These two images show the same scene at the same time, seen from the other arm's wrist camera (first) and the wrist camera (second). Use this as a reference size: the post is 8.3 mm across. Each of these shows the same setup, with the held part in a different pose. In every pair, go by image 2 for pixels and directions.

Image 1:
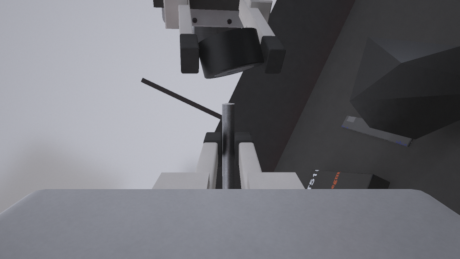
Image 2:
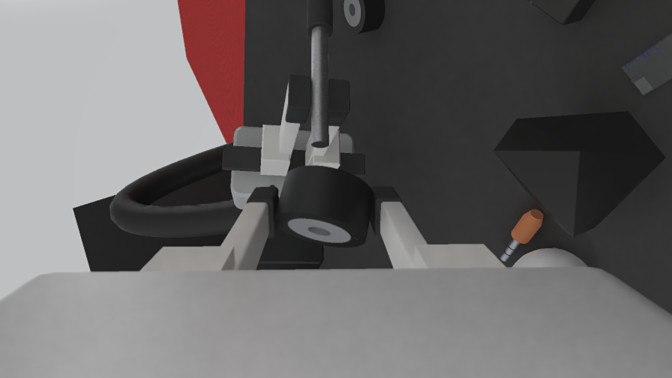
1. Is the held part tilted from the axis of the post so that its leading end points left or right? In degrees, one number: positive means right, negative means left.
13
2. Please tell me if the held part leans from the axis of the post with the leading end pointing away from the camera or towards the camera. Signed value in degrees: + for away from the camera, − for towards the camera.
8
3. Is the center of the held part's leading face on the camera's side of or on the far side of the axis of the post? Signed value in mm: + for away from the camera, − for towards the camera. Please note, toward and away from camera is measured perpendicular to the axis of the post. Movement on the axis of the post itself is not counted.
-2
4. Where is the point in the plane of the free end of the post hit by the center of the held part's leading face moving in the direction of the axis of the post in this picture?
(329, 143)

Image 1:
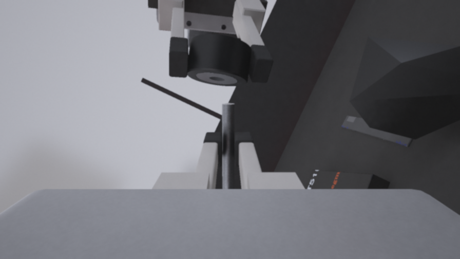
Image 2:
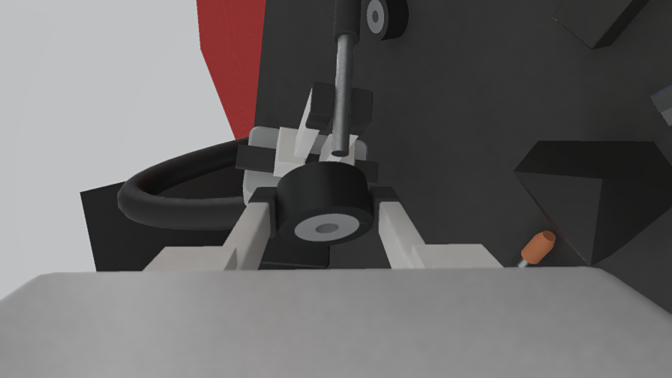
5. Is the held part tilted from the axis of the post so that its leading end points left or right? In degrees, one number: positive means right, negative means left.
-10
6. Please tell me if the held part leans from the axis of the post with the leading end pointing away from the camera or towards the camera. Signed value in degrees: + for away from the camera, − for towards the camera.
14
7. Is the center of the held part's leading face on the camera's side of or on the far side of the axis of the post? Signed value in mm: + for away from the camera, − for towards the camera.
-1
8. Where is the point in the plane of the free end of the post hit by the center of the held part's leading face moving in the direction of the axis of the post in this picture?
(324, 151)

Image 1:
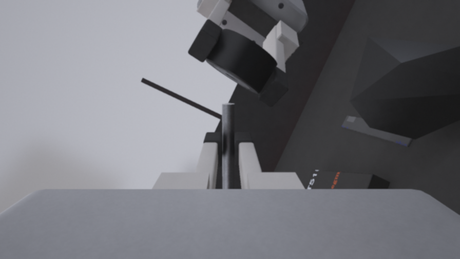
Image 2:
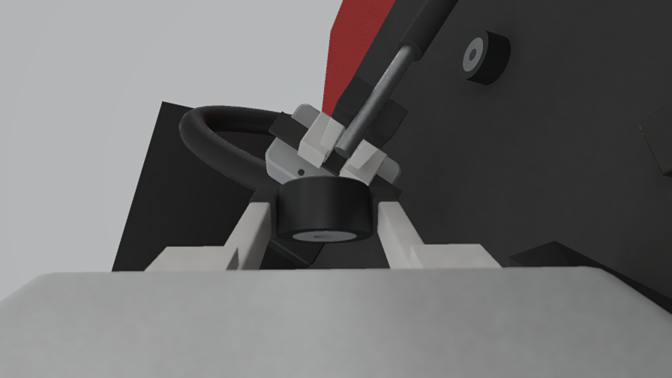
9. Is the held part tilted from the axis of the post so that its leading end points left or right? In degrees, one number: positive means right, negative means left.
-32
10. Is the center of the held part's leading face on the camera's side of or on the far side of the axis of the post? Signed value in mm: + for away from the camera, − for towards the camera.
5
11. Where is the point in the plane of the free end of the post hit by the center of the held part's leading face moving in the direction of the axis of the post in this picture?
(344, 158)
